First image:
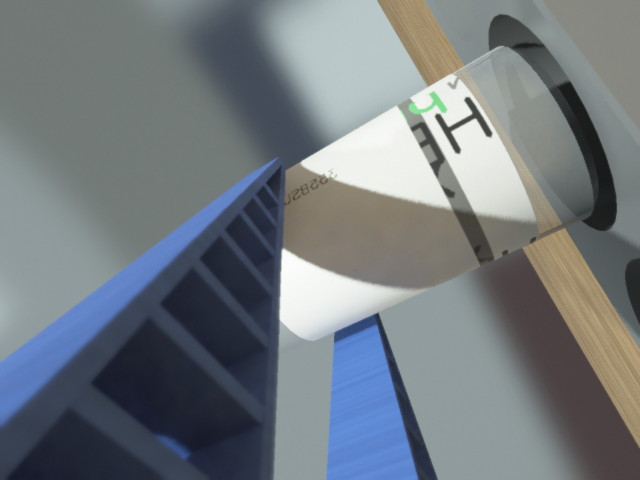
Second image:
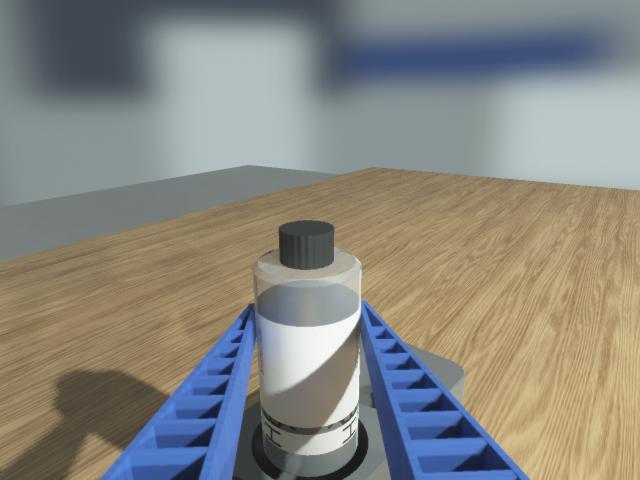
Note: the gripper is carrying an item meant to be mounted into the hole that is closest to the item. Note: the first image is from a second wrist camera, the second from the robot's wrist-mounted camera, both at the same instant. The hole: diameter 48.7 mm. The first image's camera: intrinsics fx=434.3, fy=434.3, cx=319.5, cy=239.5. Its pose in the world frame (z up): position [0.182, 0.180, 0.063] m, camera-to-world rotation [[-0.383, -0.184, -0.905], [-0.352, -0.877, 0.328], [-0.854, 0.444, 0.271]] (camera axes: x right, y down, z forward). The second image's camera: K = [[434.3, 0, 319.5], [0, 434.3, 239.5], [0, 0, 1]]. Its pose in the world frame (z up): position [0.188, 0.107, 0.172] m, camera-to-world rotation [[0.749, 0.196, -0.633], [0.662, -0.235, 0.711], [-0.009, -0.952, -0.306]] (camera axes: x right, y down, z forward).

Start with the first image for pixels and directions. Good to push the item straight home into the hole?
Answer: Yes. It's lined up and straight, so slide it straight in.
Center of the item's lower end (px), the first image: [547, 129]
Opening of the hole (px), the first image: [544, 126]
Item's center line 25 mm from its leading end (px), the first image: [434, 188]
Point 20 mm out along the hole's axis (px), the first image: [454, 173]
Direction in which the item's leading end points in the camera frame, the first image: [0.85, -0.45, -0.27]
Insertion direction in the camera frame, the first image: [0.85, -0.44, -0.27]
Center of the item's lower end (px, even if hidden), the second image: [310, 441]
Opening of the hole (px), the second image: [310, 438]
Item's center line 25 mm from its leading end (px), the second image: [309, 390]
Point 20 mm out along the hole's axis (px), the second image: [309, 398]
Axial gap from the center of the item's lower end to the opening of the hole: 0.2 mm
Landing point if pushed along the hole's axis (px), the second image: [310, 442]
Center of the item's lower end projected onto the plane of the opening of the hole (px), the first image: [548, 128]

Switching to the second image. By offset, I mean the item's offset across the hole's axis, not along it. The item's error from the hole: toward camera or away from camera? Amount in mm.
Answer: Toward camera, 2.1 mm.

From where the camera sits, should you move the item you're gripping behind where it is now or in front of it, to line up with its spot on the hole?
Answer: Behind
